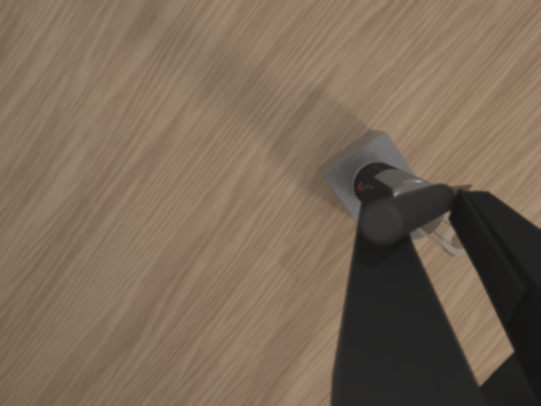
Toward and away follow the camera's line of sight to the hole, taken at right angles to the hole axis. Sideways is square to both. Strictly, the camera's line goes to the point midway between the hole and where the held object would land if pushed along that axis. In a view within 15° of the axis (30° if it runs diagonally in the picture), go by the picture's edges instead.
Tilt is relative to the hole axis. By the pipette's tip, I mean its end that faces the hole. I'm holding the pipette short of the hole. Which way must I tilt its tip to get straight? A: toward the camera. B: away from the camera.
A
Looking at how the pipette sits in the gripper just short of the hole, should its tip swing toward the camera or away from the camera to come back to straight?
Its tip should swing 33° toward the camera.
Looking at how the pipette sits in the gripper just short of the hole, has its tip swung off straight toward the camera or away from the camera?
Its tip has swung 33° away from the camera.
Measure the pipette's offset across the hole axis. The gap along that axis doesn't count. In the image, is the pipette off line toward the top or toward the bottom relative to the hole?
Toward the top
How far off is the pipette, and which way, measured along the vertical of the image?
20.6 mm toward the top
